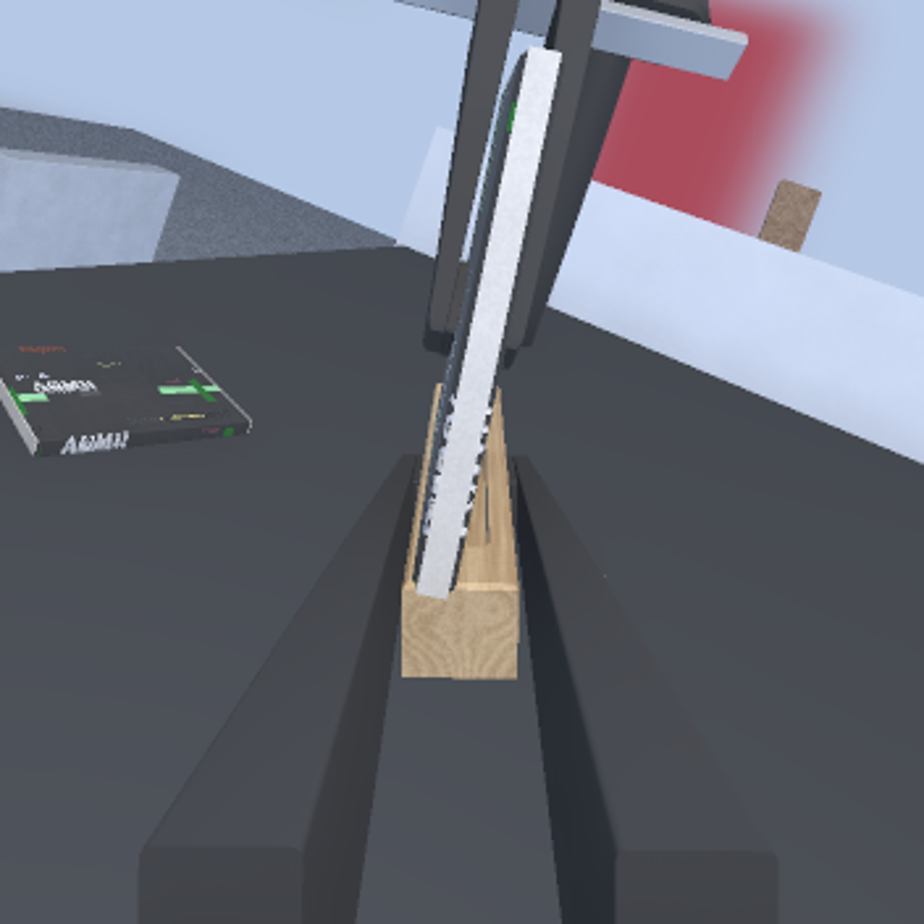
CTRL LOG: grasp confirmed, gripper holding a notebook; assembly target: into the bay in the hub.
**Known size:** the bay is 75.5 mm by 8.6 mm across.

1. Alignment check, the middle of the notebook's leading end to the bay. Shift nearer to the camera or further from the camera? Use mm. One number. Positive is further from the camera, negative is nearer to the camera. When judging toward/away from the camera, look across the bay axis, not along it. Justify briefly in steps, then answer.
Leading end at (442, 482), bay at (468, 454)
Gap along the axis ≈ 3.5 mm
Pushed straight in, it lands at (442, 499)
Its miss has a component of 44.6 px nearer to the camera
Scale that way ≈ 2.15 px/mm
Offset = 44.6 / 2.15 = 20.7 mm
Final answer: 20.7
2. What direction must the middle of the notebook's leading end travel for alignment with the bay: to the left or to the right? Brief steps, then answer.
Leading end at (442, 482), bay at (468, 454)
Gap along the axis ≈ 3.5 mm
Pushed straight in, it lands at (442, 499)
Its miss has a component of 25.0 px to the left
Scale that way ≈ 4.55 px/mm
Offset = 25.0 / 4.55 = 5.5 mm
Final answer: right
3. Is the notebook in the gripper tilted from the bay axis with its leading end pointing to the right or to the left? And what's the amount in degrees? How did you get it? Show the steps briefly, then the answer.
Leading end at (442, 482)
50 mm back along its center line: (492, 244)
If it were straight, that would be at (445, 240)
The difference has a component of 46.8 px to the right
At about 4.98 px/mm, that's 46.8 / 4.98 = 9.4 mm
Its rear end leans asin(9.4 / 50) = 11° that way, so its leading end points to the left
Final answer: 11 deg left
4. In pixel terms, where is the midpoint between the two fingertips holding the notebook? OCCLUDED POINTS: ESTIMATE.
(470, 349)
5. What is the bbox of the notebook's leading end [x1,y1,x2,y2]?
[416, 414, 458, 597]
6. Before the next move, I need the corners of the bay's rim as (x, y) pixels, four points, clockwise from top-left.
(454, 396), (484, 397), (489, 547), (441, 546)
